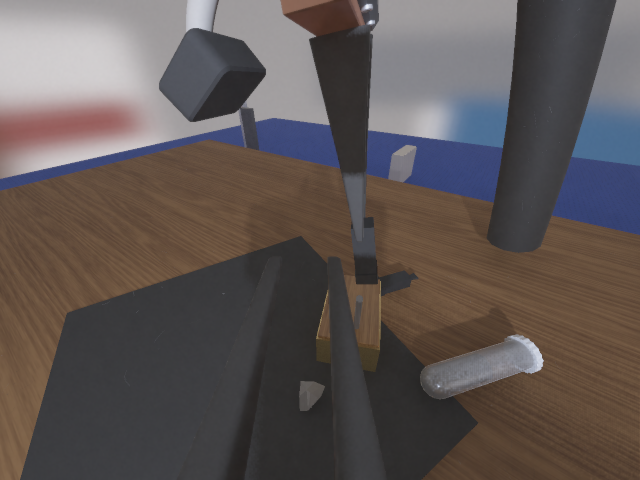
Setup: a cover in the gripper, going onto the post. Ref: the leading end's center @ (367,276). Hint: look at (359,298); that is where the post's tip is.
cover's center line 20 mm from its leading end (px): (365,255)
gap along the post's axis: 26.2 mm
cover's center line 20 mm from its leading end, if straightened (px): (369,256)
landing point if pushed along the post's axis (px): (364,299)
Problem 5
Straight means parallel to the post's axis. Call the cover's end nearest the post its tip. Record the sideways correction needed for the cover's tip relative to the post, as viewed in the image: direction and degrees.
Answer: Left, 10°
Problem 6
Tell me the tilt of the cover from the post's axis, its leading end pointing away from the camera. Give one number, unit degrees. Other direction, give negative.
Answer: -3
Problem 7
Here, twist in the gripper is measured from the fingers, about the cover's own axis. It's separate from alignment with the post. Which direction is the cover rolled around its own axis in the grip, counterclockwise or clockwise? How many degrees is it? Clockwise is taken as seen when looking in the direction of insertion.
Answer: 2° counterclockwise
